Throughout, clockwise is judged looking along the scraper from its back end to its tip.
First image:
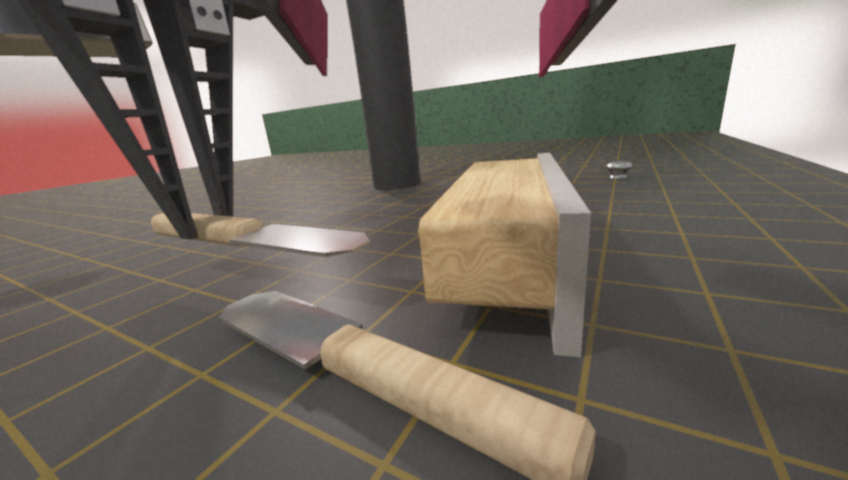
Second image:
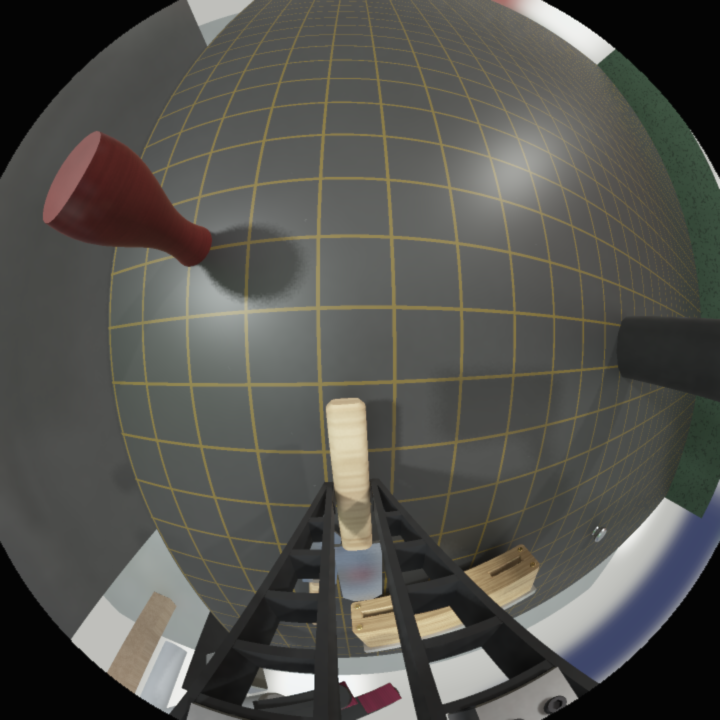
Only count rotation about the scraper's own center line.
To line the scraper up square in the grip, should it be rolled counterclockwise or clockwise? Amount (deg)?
clockwise, 1 deg
